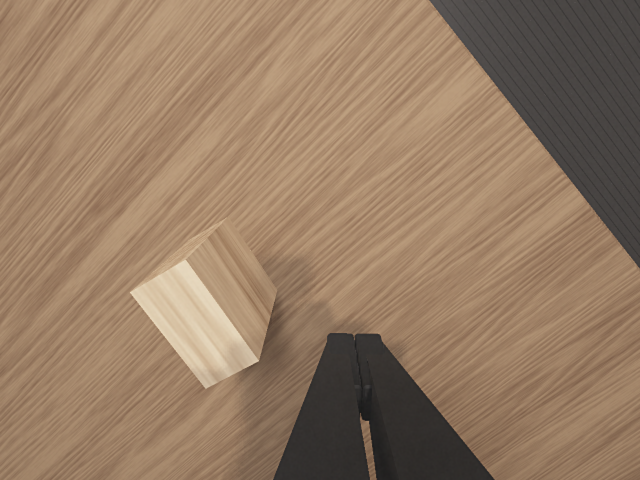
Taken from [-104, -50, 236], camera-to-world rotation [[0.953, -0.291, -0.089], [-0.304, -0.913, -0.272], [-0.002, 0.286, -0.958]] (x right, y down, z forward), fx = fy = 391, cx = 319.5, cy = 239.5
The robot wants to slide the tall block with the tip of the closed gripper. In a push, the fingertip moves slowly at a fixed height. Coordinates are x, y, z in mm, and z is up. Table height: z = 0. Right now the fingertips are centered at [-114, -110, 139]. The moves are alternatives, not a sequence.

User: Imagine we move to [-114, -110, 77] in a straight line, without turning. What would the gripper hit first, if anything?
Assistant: Nothing

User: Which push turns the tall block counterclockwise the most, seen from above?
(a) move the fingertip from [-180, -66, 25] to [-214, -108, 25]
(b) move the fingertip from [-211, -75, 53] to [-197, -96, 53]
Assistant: (a)
